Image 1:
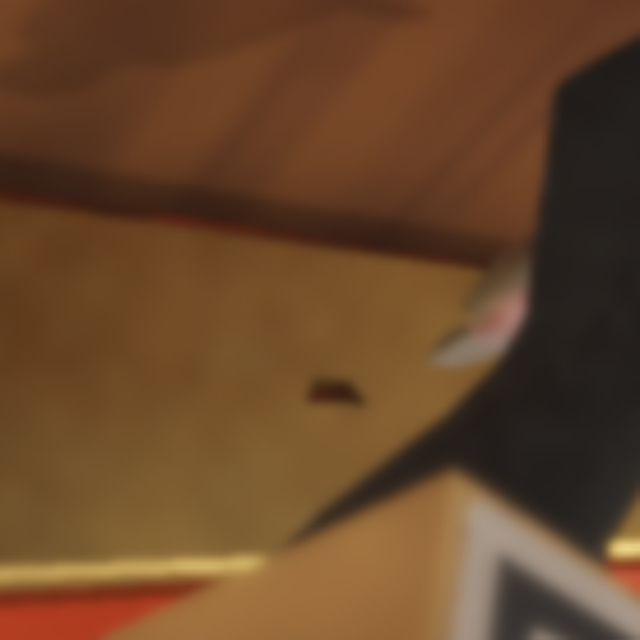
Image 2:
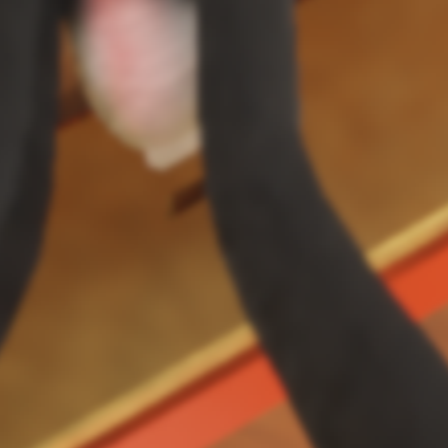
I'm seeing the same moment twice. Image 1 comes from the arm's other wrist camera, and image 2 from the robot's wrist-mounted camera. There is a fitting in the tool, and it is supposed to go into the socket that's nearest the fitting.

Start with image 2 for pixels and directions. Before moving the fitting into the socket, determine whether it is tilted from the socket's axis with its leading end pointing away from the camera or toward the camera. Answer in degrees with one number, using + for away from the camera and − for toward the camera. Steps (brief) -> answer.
Leading end at [175, 156]
10 mm back along its center line: [156, 76]
If it were straight, that would be at [158, 85]
The difference has a component of 9.1 px away from the camera
At about 12.65 px/mm, that's 9.1 / 12.65 = 0.7 mm
Its tail end leans asin(0.7 / 10) = 4° that way, so its leading end points toward the camera
So: -4

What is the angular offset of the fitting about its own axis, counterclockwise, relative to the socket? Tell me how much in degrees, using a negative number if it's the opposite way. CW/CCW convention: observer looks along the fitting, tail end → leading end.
+1

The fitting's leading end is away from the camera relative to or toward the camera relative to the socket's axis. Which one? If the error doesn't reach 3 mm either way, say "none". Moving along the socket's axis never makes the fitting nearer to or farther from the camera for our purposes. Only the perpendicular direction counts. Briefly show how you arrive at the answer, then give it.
Image 2: leading end at [175, 156], socket at [192, 194]
Image 1: leading end at [438, 360], socket at [334, 391]
Let g be the gap along the axis, d the offset away from image 2's camera, and s the offset to the right in image 2
s ≈ -0.6 mm
In image 2 it looks 2.8 mm out along the axis: 0.47 g + 0.88 d = 2.8
In image 1 it looks 6.3 mm out along the axis: 0.76 g + 0.4 d + 0.51 s = 6.3
Solving: g = 9.8 mm, d = -2.0 mm
So: none

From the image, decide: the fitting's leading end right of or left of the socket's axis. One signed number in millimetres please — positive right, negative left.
-0.6
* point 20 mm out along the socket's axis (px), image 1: [567, 270]
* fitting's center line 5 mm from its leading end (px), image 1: [498, 324]
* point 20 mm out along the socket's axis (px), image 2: [159, 57]
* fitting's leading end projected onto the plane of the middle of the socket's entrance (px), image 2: [191, 219]
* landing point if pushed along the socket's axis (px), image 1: [327, 416]

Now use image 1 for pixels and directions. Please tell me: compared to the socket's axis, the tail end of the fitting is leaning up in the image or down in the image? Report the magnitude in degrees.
3 deg up
